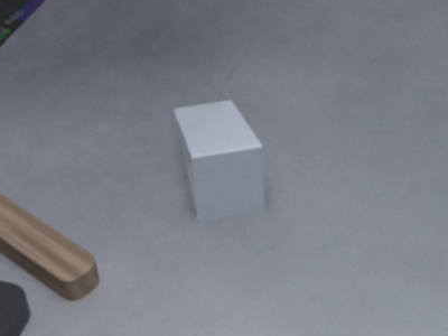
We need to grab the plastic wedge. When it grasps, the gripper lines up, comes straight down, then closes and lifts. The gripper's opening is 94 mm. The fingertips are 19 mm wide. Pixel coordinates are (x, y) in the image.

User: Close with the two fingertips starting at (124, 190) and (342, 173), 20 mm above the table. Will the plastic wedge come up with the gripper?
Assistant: Yes.
